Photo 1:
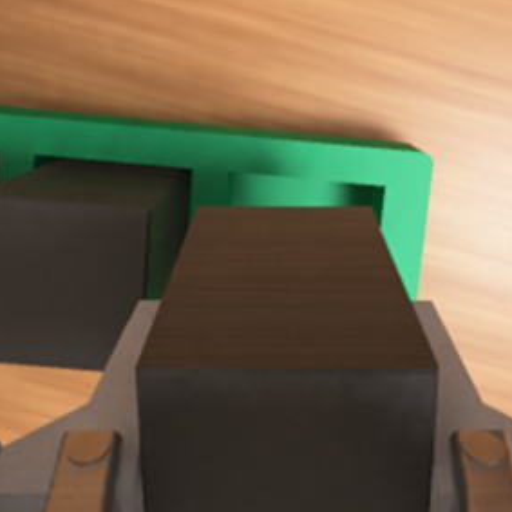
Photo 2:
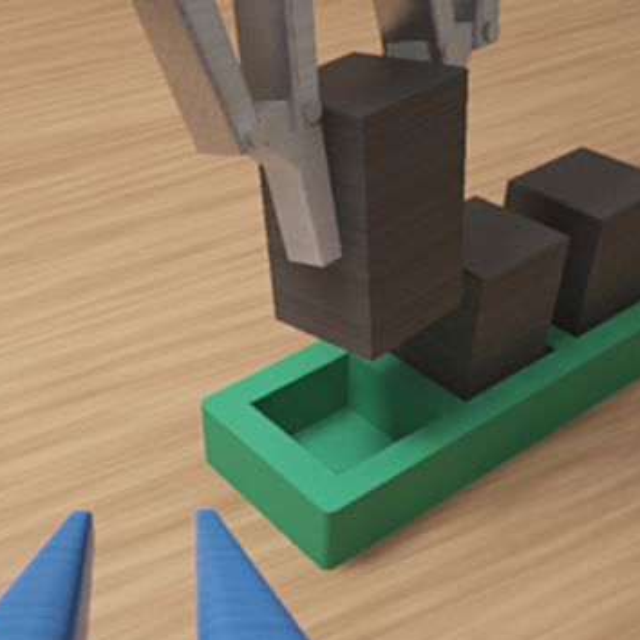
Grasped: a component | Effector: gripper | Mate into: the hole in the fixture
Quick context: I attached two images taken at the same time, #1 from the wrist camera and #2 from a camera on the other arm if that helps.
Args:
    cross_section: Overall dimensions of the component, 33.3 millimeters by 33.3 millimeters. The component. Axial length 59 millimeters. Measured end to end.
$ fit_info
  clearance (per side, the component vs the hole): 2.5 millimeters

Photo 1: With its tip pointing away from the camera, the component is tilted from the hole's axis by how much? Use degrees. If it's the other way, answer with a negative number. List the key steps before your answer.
If it were straight, the component would be seen about 18° from end-on
It's seen about 24° from end-on
Its tail end leans 24 - 18 = 6° farther from the camera, so its tip points closer to the camera
Answer: -6

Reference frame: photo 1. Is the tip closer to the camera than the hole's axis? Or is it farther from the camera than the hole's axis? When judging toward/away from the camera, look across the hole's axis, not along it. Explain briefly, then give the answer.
Photo 1: tip at [284, 285], hole at [299, 255]
Photo 2: tip at [366, 314], hole at [344, 409]
Let g be the gap along the axis, d the offset away from photo 1's camera, and s the offset to the right in photo 1
s ≈ -3.6 mm
In photo 1 it looks 5.6 mm out along the axis: 0.27 g + 0.96 d + 0.04 s = 5.6
In photo 2 it looks 24.9 mm out along the axis: 0.76 g + 0.41 d - 0.5 s = 24.9
Solving: g = 32.0 mm, d = -3.0 mm
Answer: closer

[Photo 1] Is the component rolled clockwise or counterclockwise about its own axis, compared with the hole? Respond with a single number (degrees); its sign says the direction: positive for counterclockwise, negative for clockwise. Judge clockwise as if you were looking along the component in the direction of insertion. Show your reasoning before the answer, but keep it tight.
Across its tip, its midline runs from [203, 285] to [364, 284]
Matched to the hole, that would run from [203, 278] to [364, 291]
So it's rolled about 5° counterclockwise
Answer: 5
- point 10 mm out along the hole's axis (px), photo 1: [300, 267]
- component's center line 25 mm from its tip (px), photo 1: [285, 348]
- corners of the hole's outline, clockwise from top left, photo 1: [228, 171], [385, 185], [368, 336], [216, 322]
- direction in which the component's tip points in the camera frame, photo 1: [-0.01, -0.25, 0.97]
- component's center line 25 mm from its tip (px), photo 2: [363, 224]
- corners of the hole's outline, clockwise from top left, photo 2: [248, 403], [349, 351], [443, 415], [337, 476]
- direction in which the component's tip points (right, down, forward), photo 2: [0.16, 0.79, 0.60]
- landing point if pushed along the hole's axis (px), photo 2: [360, 407]
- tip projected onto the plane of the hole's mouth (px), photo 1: [284, 244]

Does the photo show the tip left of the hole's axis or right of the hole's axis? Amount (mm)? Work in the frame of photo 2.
4.5 mm right

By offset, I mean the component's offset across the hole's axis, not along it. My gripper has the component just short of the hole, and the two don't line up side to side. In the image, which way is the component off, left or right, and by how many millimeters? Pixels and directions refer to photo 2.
Right, 4.5 mm
